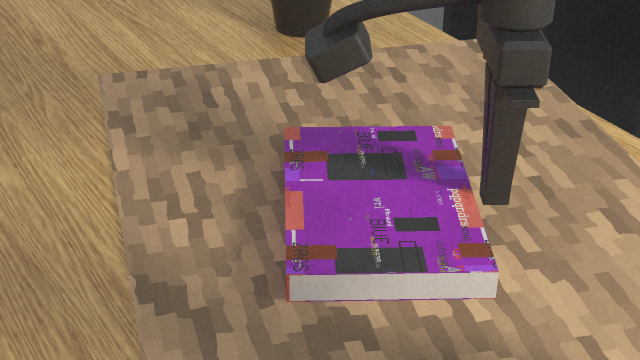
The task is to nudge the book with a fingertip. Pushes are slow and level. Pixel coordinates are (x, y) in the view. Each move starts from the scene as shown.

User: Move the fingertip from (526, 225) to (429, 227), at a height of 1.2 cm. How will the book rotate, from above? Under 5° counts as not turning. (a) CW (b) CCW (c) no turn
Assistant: a

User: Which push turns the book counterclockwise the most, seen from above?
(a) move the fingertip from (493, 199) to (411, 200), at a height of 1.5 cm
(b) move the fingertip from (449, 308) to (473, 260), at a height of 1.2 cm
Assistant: (b)

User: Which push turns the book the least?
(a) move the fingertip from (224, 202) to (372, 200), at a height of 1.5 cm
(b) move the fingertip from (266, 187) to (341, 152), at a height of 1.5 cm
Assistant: (a)
